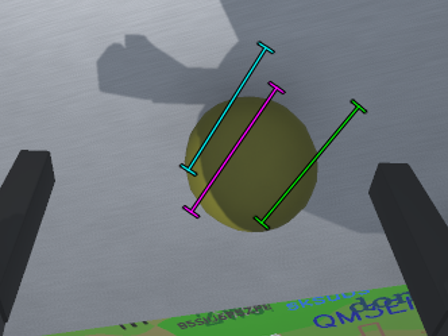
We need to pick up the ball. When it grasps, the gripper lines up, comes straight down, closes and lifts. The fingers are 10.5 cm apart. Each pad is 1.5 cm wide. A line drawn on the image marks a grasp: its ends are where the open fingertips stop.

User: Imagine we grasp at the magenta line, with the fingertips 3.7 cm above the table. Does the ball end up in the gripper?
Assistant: Yes
